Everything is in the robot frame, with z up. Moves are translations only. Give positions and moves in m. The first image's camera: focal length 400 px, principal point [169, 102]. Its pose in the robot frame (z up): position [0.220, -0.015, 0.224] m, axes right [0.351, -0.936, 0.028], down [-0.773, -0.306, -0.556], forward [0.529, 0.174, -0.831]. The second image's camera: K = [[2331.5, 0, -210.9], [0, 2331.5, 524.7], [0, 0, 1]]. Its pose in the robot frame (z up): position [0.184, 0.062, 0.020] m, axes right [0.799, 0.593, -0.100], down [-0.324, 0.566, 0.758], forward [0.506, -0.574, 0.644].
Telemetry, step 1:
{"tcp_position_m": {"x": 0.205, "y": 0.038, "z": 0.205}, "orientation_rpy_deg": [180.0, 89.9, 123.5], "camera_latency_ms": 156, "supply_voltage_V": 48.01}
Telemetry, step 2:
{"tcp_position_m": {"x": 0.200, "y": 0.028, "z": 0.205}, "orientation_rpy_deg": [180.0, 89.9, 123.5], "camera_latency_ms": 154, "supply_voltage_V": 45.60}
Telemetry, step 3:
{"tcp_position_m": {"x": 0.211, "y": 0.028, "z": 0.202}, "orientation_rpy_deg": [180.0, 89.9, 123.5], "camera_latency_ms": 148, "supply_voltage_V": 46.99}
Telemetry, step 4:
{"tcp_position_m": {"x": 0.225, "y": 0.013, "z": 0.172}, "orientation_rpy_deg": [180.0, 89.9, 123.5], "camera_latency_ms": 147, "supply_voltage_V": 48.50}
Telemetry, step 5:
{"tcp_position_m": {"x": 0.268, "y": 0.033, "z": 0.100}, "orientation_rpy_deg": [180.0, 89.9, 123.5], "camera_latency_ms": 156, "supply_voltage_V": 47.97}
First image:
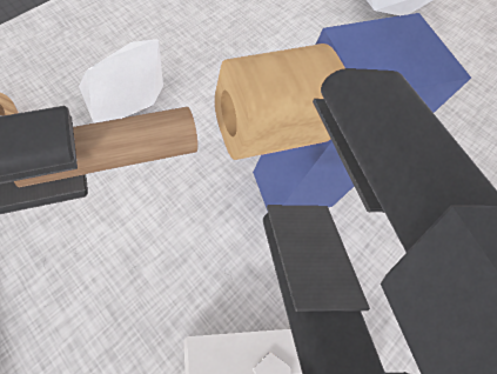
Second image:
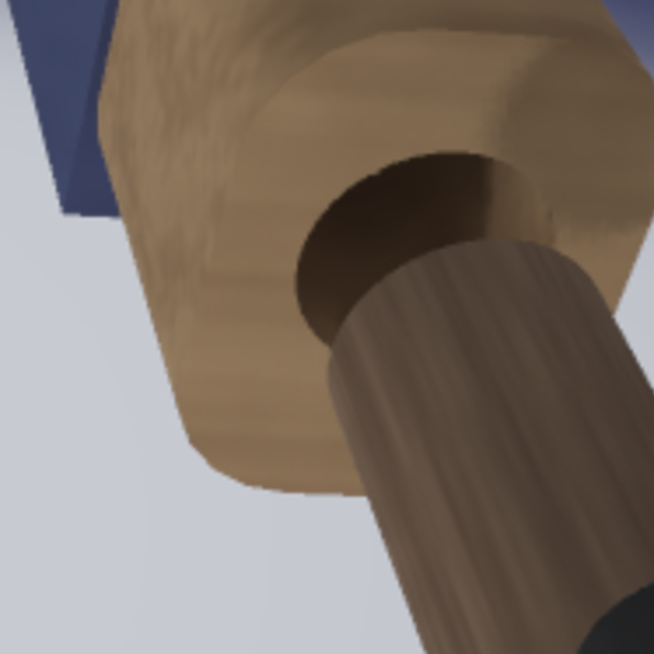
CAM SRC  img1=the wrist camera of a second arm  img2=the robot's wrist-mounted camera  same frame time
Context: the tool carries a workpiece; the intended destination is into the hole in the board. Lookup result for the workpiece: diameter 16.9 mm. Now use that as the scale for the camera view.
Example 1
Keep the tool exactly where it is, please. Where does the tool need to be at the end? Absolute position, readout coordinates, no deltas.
{"x": 0.268, "y": 0.033, "z": 0.100}

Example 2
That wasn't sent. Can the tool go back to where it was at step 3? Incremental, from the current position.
{"x": -0.057, "y": -0.005, "z": 0.102}

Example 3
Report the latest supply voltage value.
47.97 V
